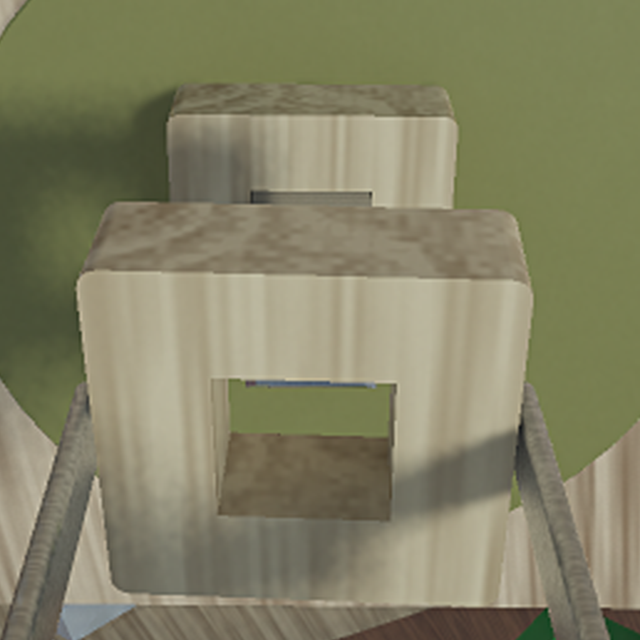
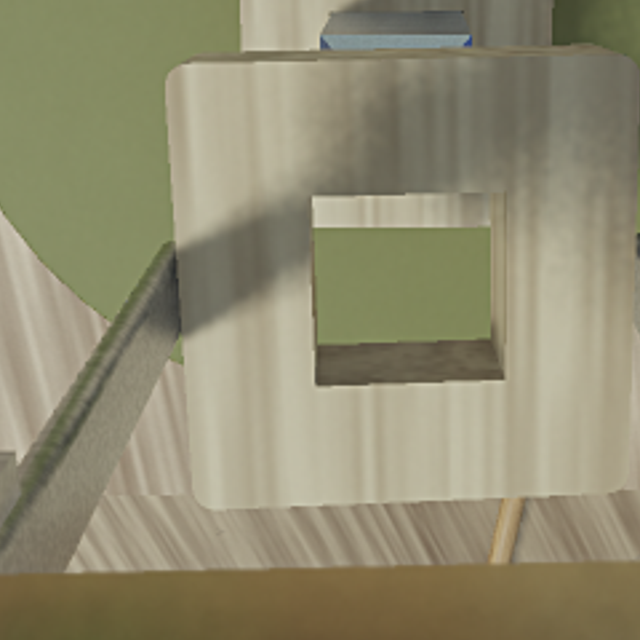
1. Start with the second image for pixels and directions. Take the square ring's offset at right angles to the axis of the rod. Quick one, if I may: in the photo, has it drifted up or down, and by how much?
Down, 15.1 mm
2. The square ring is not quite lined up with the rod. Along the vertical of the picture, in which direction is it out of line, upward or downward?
Downward
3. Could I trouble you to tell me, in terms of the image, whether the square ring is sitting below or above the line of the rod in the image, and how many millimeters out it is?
Below, 15.1 mm
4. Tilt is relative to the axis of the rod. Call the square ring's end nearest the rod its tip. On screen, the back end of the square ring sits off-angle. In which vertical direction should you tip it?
Down
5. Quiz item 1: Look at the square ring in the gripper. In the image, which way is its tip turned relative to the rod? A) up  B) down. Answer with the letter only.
B
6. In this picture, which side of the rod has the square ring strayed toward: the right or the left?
It has strayed toward the right.
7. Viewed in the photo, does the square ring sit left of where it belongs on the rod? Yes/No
No
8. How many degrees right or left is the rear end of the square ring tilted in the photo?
3° right.
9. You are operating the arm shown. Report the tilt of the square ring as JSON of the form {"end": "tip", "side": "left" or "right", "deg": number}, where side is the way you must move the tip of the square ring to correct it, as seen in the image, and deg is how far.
{"end": "tip", "side": "right", "deg": 3}
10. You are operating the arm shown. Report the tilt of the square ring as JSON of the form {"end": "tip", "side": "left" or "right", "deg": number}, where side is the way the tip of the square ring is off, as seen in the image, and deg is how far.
{"end": "tip", "side": "left", "deg": 3}
